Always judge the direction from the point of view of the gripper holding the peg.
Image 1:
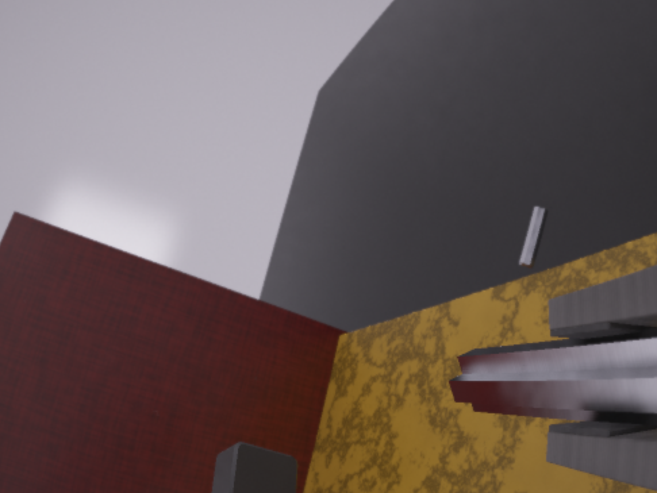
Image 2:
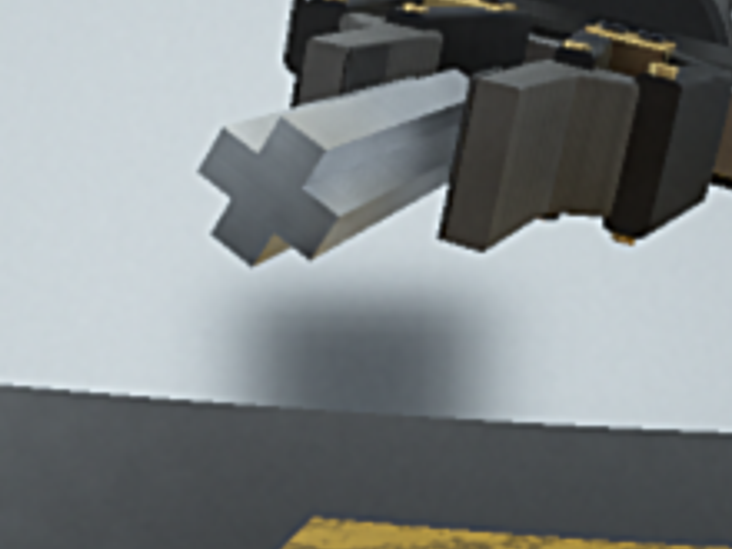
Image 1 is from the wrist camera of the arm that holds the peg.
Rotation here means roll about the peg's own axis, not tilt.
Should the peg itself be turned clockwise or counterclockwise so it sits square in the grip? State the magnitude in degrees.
22° clockwise
